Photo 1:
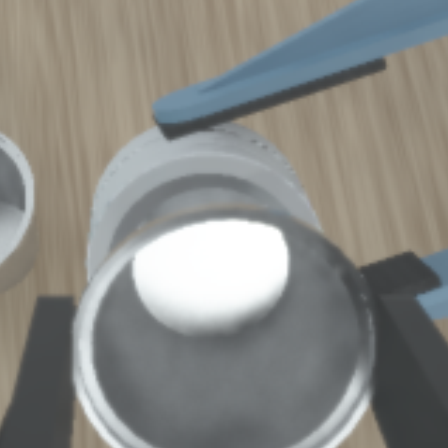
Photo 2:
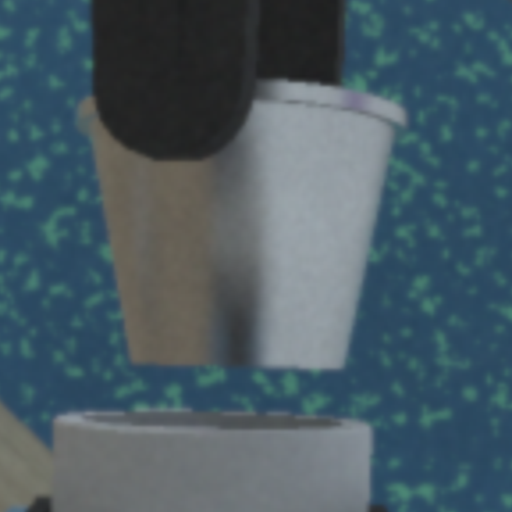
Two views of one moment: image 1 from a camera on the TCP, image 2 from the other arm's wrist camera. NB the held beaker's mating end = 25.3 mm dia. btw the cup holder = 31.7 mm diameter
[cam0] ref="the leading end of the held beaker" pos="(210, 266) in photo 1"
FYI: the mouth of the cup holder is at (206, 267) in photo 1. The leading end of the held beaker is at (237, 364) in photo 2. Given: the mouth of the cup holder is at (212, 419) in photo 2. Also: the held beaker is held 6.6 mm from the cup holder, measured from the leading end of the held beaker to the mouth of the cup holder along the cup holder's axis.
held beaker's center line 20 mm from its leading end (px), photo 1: (220, 321)
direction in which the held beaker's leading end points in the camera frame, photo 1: [0.00, -0.29, 0.96]
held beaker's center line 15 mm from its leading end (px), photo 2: (239, 238)
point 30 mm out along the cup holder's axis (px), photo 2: (217, 169)
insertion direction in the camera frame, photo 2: [-0.02, 0.99, 0.13]
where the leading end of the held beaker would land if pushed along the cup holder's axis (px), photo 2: (236, 420)
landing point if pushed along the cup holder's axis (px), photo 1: (207, 250)
